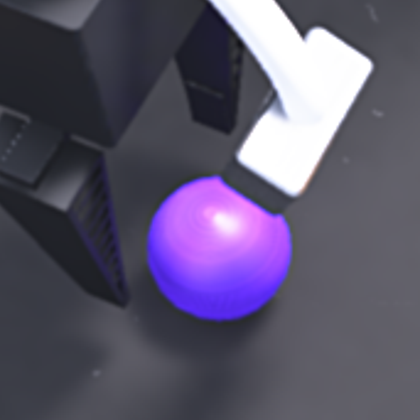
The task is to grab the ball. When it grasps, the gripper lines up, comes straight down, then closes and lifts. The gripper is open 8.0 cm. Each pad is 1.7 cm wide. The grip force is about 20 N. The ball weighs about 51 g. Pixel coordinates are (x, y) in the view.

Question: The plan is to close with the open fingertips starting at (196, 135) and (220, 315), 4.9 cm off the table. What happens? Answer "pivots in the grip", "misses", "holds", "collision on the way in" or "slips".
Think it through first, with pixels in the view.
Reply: Way in: clear.
The fingers overlap it by 0.6 cm from their tips.
They meet a corner or a slope.
That's too steep for friction to hold.
Answer: slips
